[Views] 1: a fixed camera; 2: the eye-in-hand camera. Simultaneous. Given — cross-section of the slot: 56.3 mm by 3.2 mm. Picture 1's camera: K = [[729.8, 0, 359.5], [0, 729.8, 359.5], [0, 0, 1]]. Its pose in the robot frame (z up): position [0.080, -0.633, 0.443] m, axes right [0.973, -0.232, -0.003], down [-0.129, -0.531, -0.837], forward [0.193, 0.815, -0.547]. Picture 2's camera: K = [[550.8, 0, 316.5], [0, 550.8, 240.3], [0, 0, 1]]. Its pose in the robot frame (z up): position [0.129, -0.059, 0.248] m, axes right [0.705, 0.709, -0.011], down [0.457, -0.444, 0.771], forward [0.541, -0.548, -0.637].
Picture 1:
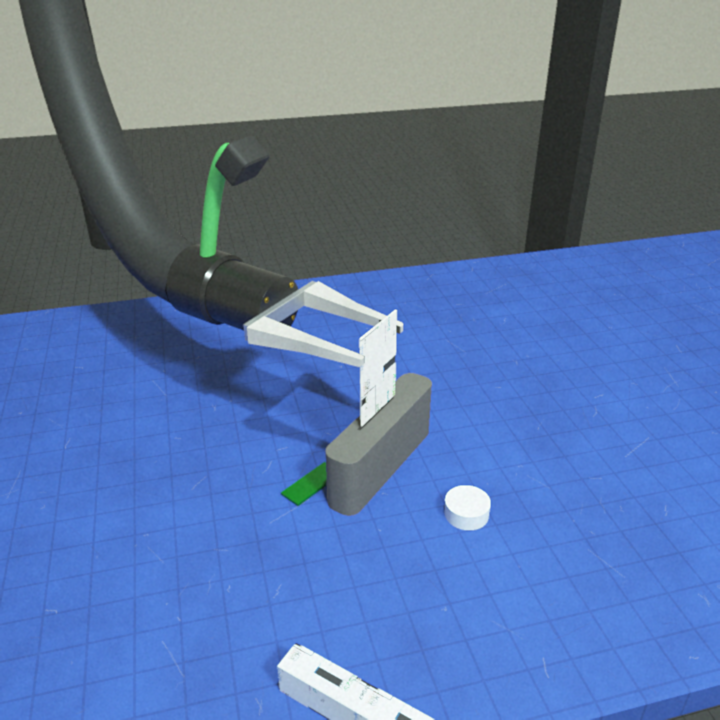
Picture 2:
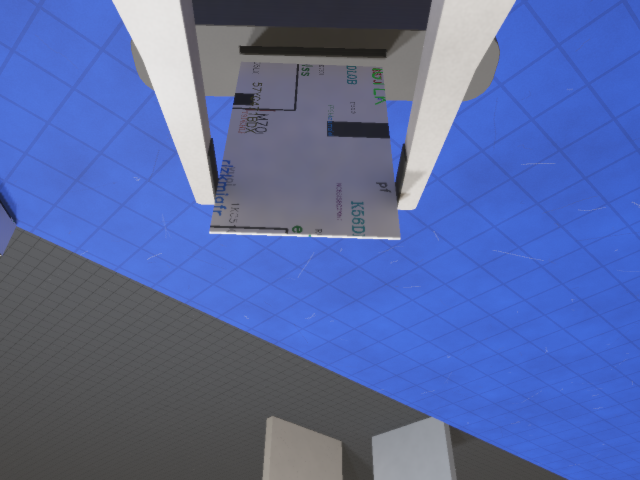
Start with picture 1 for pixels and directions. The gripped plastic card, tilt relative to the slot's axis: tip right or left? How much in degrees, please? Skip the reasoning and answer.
right, 0.5°
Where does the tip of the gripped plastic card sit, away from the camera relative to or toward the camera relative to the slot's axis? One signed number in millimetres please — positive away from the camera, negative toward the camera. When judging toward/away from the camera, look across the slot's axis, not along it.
-1.9
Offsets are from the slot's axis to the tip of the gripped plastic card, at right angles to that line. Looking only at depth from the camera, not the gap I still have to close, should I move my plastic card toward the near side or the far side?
Toward the far side.
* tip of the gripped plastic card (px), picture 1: (378, 409)
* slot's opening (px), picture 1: (375, 412)
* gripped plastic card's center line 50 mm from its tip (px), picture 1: (378, 361)
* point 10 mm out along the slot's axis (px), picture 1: (375, 403)
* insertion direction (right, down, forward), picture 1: [0.00, 0.84, 0.55]
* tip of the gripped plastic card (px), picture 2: (311, 65)
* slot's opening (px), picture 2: (313, 51)
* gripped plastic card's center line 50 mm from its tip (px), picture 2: (308, 151)
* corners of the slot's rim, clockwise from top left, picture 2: (239, 46), (387, 49), (386, 57), (240, 53)
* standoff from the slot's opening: 4.4 mm
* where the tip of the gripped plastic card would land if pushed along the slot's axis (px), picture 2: (312, 58)
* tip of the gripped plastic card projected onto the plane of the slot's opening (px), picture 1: (378, 414)
